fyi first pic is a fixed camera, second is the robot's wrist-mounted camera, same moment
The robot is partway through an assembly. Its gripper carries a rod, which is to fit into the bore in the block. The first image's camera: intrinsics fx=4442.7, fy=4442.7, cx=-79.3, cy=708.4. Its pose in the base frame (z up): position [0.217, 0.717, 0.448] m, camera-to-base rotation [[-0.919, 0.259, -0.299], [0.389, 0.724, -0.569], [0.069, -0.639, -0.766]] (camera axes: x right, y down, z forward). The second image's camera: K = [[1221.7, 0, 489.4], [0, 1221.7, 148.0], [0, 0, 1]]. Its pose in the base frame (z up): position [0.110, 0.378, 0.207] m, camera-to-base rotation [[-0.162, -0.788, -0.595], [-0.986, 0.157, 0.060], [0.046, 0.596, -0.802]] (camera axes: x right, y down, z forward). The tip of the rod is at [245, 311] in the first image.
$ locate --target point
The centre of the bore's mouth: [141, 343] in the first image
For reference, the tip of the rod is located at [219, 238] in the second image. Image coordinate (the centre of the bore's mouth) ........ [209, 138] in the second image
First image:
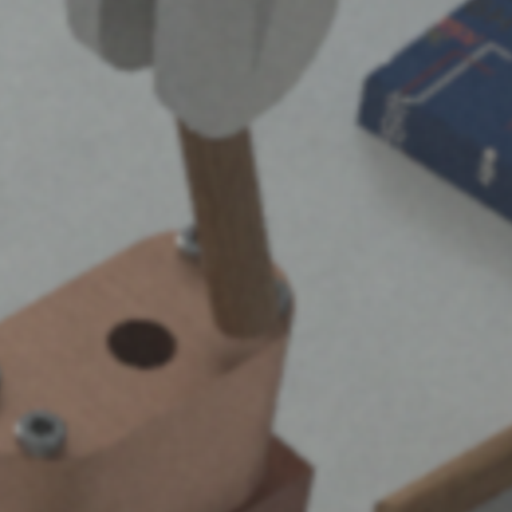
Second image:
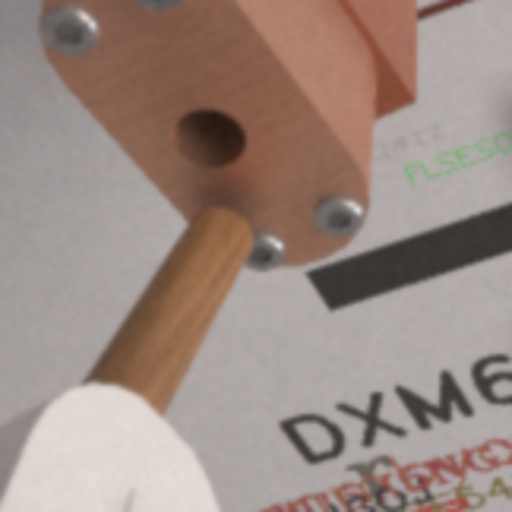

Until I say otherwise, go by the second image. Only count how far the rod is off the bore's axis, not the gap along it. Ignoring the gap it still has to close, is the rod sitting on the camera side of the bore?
No
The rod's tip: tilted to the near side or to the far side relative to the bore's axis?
Far side
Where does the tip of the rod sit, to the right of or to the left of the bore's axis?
Right
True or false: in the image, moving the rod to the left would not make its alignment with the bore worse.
True
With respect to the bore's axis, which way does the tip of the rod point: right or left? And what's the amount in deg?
10 degrees right
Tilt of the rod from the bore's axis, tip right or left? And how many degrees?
10 degrees right
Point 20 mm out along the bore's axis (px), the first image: [161, 213]
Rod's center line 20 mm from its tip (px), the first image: [226, 203]
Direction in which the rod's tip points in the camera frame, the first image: [0.16, 0.50, 0.85]
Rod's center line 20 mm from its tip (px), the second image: [166, 326]
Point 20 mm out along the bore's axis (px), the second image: [181, 260]
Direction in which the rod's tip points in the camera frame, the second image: [0.05, -0.37, 0.93]
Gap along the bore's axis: 3.2 mm
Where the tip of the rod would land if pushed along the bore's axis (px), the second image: [223, 220]
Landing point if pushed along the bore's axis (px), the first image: [241, 331]
